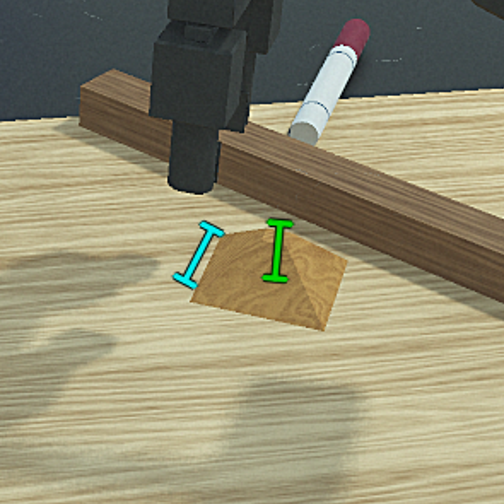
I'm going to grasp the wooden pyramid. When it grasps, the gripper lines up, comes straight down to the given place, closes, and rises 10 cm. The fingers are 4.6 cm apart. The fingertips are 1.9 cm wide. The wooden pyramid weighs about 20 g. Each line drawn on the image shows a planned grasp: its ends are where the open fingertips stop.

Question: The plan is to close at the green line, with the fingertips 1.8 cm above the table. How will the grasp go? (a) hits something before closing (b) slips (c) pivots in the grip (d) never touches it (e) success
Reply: b
